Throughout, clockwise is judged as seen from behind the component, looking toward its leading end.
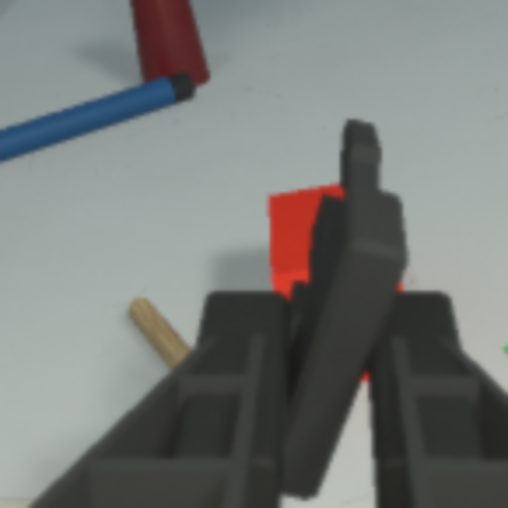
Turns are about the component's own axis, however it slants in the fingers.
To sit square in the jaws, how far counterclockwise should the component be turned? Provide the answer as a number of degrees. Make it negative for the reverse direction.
16.1
